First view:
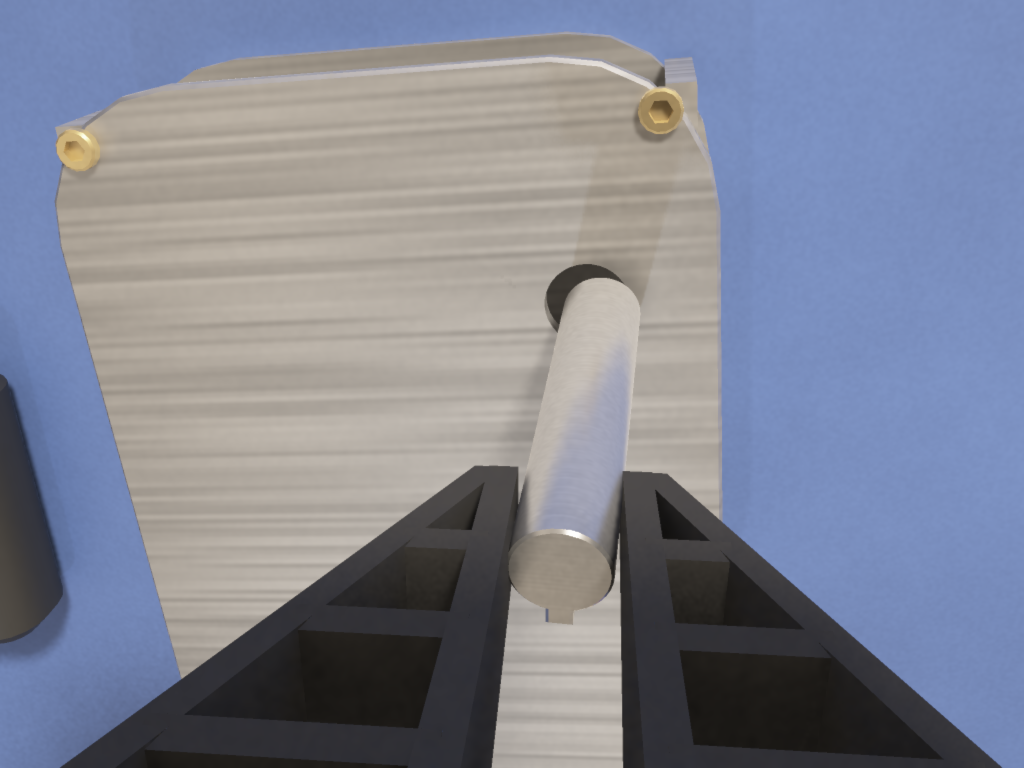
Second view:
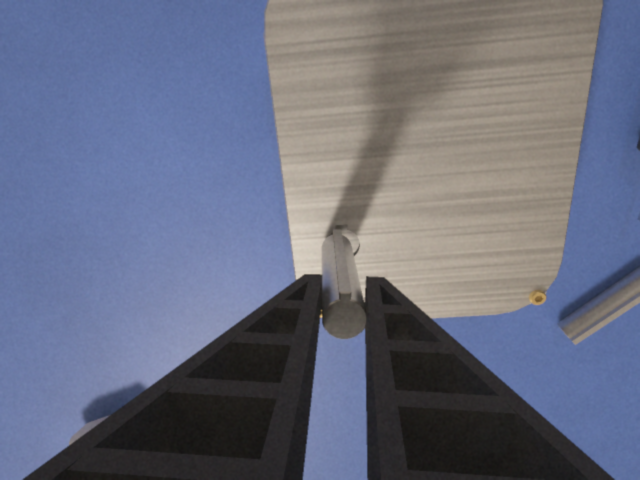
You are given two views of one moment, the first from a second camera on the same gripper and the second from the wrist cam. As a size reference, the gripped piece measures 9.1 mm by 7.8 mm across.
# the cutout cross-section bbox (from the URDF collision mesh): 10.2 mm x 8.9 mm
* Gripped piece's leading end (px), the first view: (601, 311)
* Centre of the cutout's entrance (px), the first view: (587, 304)
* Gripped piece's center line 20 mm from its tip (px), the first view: (584, 421)
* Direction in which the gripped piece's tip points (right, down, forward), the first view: [0.15, -0.53, 0.83]
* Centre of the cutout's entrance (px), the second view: (342, 245)
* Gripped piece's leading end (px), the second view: (336, 248)
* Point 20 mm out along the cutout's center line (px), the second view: (344, 284)
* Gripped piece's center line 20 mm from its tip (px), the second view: (339, 277)
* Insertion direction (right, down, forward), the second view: [0.03, -0.42, 0.91]
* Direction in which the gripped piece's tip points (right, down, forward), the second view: [0.00, -0.29, 0.96]
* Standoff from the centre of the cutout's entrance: 2 mm
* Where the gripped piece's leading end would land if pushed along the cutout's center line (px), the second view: (336, 245)
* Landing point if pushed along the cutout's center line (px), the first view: (602, 304)
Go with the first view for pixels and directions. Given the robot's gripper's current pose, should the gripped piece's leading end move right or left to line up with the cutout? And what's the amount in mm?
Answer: 2 mm left
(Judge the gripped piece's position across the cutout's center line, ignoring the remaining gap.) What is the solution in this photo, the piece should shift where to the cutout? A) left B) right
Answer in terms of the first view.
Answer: A
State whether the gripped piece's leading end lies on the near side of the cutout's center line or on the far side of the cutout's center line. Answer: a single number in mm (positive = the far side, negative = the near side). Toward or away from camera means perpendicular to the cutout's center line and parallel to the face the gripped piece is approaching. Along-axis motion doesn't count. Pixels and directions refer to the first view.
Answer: 0
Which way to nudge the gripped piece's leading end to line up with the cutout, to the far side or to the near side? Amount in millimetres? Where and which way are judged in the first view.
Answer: 0 mm
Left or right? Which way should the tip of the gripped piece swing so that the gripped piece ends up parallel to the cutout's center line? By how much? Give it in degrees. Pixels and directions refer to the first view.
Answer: 1 deg left
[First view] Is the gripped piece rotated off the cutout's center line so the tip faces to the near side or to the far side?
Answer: Near side
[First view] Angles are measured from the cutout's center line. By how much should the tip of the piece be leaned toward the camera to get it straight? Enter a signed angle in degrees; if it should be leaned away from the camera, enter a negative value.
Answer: -8°
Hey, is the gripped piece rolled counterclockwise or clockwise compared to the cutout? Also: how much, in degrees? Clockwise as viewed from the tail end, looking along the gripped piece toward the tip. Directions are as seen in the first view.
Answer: 5 deg clockwise
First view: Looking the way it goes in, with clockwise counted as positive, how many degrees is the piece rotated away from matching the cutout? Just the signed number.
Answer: +5
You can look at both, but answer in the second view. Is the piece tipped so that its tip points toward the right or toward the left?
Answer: Its tip points toward the left.
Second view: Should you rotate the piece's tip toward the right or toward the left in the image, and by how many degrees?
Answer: Toward the right, 2°
